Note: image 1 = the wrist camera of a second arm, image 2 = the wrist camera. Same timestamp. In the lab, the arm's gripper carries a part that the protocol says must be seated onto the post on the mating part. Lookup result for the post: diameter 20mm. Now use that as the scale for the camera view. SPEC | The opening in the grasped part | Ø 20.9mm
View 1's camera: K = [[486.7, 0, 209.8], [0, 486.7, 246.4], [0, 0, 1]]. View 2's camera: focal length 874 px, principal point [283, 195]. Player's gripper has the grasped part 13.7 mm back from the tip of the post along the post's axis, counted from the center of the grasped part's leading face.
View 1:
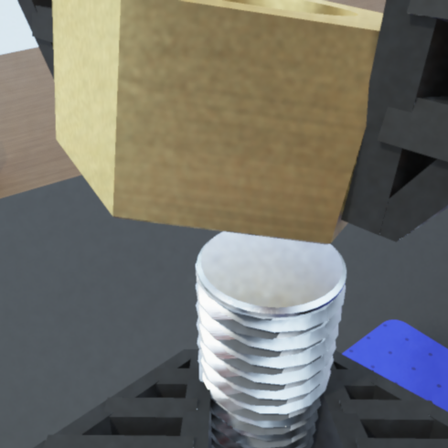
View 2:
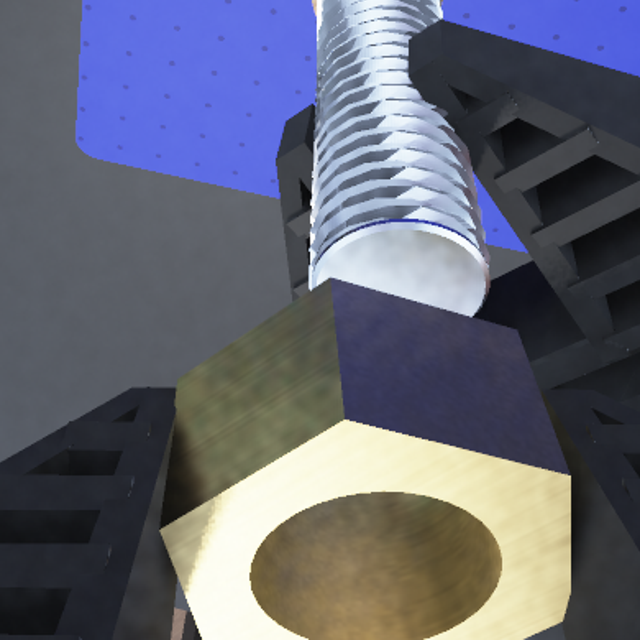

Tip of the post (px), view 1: [270, 259]
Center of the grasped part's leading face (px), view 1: [221, 163]
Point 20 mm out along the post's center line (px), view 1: [281, 108]
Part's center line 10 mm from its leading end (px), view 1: [236, 72]
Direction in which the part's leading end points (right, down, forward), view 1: [-0.13, 0.85, 0.51]
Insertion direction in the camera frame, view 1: [0.01, 0.82, 0.58]
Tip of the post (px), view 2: [400, 290]
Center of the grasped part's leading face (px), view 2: [357, 421]
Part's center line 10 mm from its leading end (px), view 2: [367, 505]
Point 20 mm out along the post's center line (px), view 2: [412, 454]
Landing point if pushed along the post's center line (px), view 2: [355, 316]
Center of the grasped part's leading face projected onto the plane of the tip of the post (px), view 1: [221, 261]
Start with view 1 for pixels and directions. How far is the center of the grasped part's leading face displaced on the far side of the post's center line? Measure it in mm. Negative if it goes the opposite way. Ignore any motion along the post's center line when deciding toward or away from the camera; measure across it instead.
-1
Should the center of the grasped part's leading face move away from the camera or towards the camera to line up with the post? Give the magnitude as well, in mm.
1 mm away
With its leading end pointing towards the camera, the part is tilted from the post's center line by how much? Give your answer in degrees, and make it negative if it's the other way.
5
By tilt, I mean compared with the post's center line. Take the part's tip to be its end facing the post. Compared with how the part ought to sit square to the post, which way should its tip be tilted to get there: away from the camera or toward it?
Away from the camera
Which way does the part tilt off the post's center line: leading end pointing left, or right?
Left
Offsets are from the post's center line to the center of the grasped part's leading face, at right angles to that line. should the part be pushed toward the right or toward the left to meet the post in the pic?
toward the right
